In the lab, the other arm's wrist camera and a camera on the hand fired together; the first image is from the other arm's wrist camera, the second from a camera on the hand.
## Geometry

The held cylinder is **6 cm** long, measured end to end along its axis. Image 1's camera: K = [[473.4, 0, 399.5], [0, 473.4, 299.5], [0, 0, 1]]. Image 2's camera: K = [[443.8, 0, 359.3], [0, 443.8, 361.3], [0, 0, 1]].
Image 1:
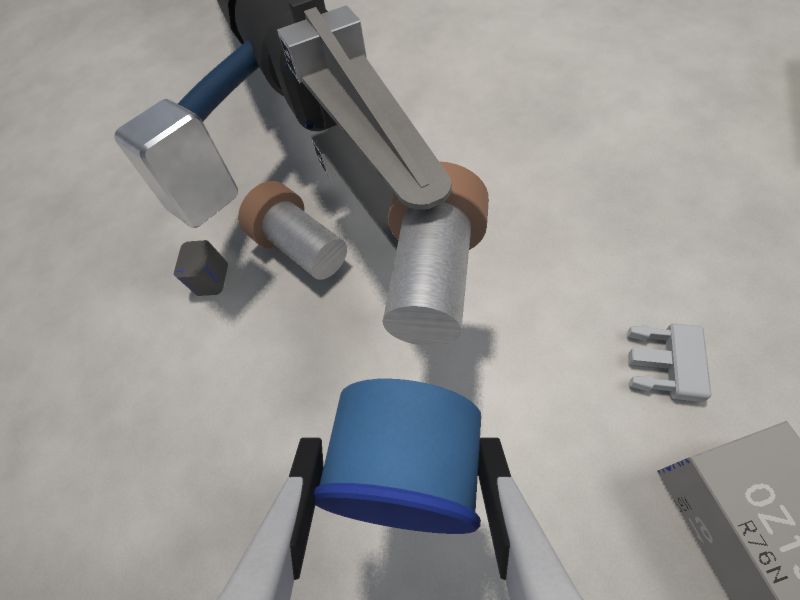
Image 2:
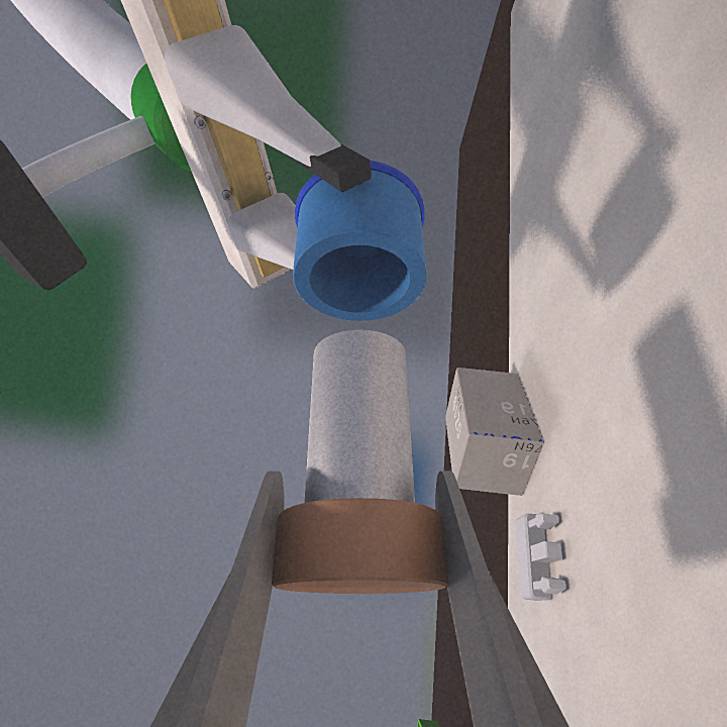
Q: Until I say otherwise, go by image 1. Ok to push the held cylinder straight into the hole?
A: Yes. It's lined up and straight, so slide it straight in.
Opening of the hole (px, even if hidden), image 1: (409, 407)
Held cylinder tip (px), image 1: (421, 327)
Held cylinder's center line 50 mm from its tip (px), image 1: (437, 217)
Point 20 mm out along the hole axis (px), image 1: (418, 349)
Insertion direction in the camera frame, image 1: [-0.15, 0.84, -0.53]
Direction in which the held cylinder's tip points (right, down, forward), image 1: [-0.15, 0.84, -0.53]
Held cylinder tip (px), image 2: (359, 356)
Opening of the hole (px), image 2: (359, 282)
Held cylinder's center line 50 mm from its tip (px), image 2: (359, 538)
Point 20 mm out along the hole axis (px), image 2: (359, 332)
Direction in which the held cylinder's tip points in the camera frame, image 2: [0.00, -0.86, 0.52]
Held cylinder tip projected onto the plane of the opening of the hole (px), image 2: (359, 282)
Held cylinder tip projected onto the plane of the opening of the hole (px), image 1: (409, 407)
